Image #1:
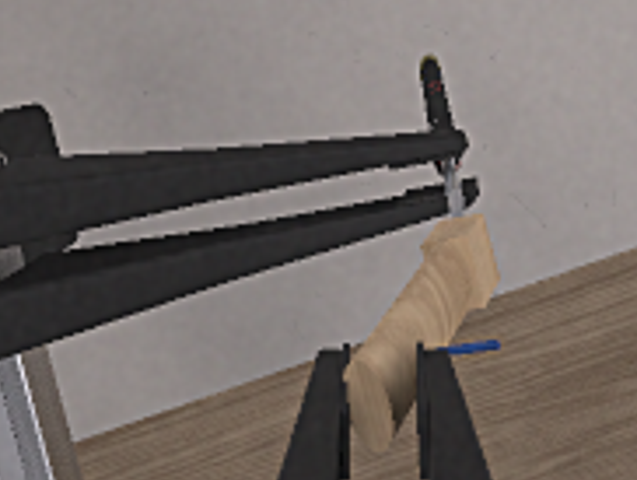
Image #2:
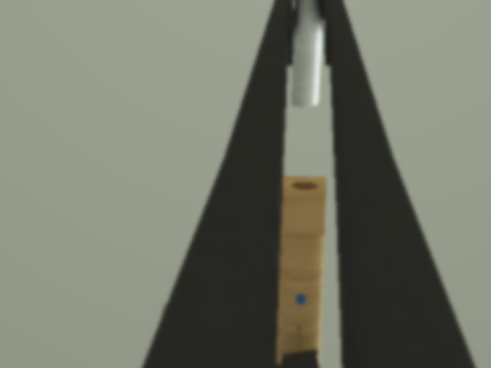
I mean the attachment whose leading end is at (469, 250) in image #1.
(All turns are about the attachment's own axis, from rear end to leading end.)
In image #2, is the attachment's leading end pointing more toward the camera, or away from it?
toward

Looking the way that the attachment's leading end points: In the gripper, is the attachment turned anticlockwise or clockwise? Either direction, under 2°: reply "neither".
anticlockwise
